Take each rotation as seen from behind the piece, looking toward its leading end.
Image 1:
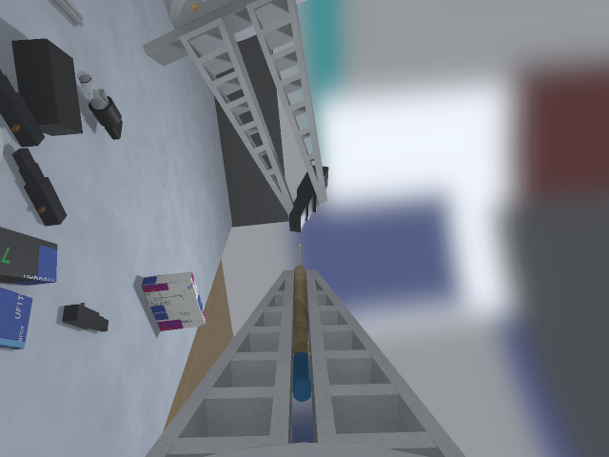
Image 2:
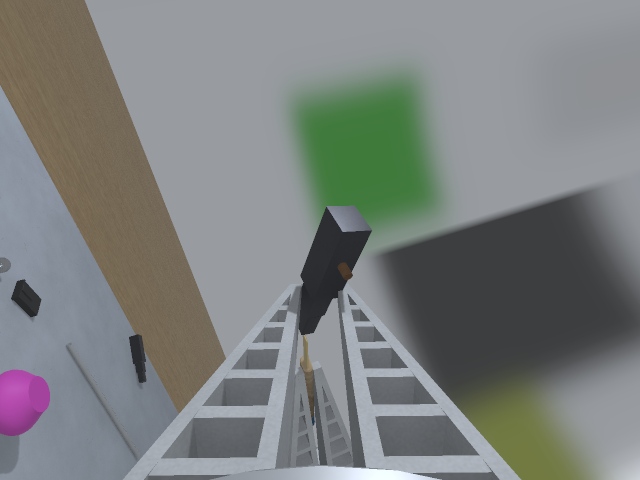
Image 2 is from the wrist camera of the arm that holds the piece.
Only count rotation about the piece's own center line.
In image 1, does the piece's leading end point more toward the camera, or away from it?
toward

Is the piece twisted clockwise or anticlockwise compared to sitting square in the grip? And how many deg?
anticlockwise, 23°
